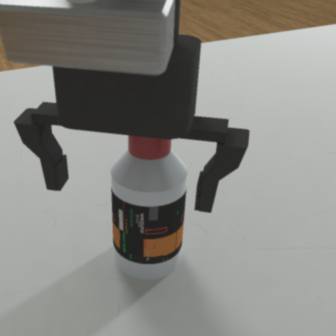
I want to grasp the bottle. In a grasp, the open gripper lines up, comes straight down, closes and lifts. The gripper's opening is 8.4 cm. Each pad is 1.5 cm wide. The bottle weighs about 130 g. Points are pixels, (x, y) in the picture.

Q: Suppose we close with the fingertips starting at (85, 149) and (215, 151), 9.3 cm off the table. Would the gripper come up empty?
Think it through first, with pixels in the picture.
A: Way in: clear.
The fingers overlap it by 1.7 cm from their tips.
Width at the pads: 2.7 cm
Once gripped, the pads press on it head-on.
Weight: about 130 g
Center of mass: (148, 206), 0.1 cm horizontally from the middle of where it's gripped
The pads can hold that.
Answer: No
